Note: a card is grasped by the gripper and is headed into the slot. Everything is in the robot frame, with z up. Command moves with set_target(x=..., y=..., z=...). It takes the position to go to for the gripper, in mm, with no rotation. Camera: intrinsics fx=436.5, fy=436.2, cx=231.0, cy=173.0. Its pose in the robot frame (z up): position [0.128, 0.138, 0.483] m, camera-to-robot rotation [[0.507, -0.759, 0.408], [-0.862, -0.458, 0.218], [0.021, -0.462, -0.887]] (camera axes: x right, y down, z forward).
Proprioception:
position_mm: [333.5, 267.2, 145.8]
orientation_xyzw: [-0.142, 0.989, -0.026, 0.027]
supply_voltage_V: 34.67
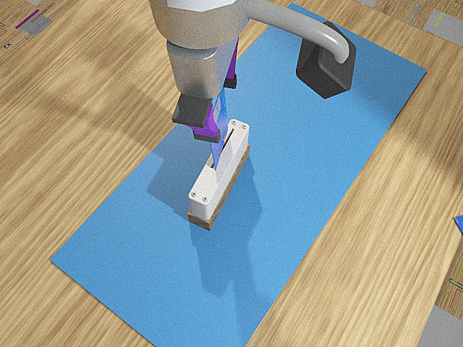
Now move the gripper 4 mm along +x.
set_target(x=337.5, y=267.2, z=145.8)
